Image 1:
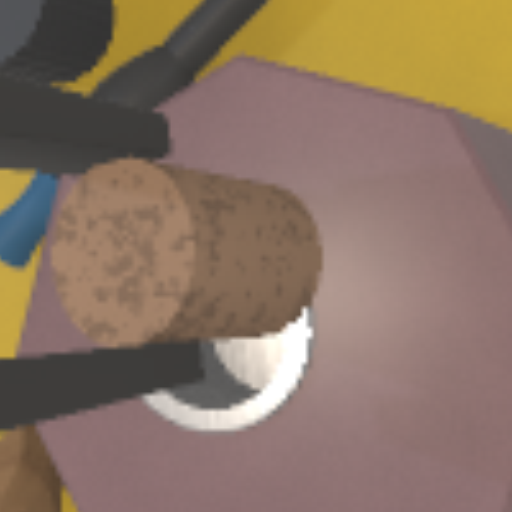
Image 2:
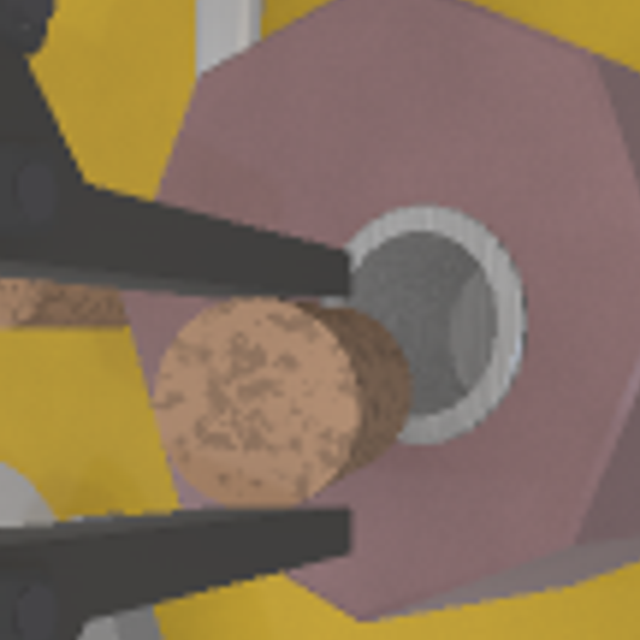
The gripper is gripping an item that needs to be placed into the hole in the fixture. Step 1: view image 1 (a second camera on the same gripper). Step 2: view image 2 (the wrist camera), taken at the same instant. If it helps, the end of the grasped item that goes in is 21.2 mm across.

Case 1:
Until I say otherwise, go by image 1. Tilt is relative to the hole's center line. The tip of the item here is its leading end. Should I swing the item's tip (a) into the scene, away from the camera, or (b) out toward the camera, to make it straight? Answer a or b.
a

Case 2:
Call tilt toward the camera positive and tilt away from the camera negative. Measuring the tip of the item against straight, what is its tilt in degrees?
+18°

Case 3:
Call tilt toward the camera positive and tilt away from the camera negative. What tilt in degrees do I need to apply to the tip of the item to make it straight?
-18°

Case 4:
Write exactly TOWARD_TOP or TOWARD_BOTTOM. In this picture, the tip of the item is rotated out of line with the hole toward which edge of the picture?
TOWARD_BOTTOM

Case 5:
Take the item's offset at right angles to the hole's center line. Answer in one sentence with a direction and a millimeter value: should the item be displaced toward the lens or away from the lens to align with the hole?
It should be displaced 9 mm away from the lens.

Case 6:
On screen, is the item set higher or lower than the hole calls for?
higher

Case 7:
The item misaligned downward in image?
No

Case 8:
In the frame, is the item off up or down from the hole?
up
